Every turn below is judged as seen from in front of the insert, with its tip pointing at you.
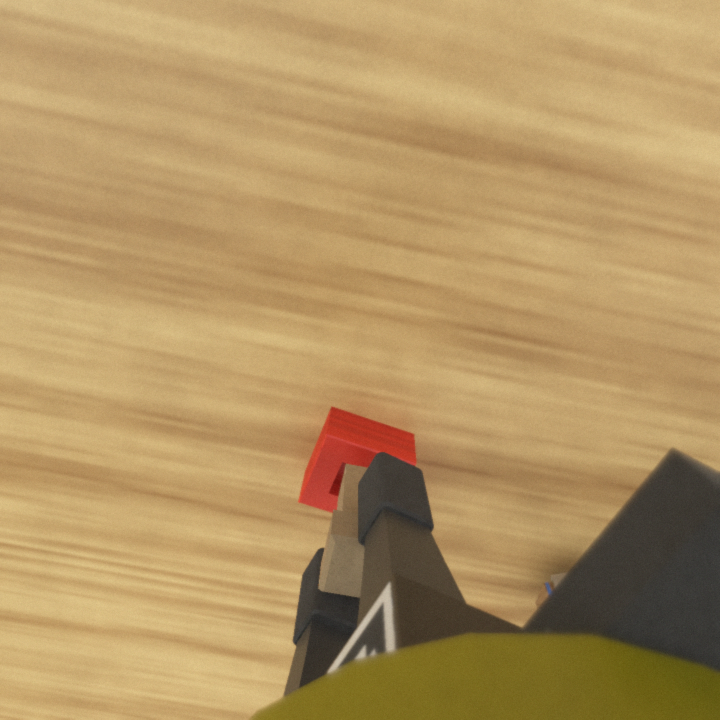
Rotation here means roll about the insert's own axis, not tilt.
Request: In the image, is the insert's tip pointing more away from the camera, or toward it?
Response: away

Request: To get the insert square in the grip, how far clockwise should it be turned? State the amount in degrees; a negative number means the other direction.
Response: -16.3

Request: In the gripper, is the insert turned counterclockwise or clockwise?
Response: clockwise
